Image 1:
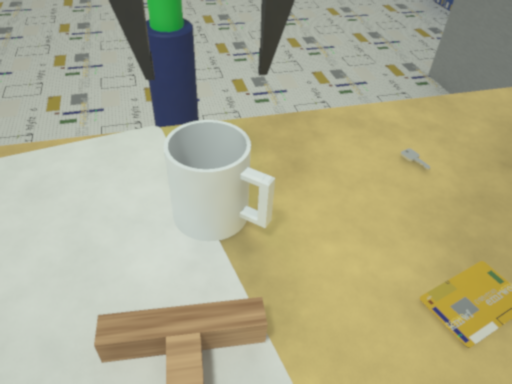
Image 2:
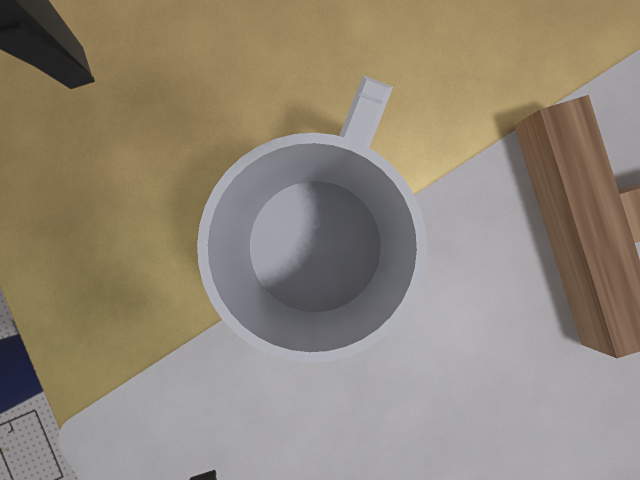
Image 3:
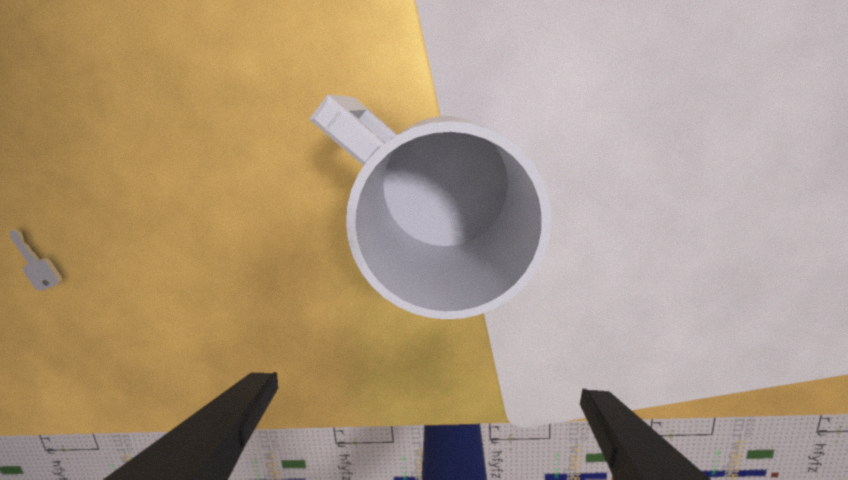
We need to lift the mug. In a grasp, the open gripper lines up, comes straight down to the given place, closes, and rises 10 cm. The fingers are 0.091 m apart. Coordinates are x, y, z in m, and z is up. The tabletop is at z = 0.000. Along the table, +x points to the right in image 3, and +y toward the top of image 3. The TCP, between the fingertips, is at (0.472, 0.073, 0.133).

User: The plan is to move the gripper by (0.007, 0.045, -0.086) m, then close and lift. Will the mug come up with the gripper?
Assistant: Yes

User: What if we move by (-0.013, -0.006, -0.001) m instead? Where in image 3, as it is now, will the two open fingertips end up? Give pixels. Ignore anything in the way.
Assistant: (240, 393) and (535, 409)

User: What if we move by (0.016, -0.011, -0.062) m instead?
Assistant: (365, 317) and (569, 327)

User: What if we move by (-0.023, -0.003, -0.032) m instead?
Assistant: (248, 334) and (489, 346)
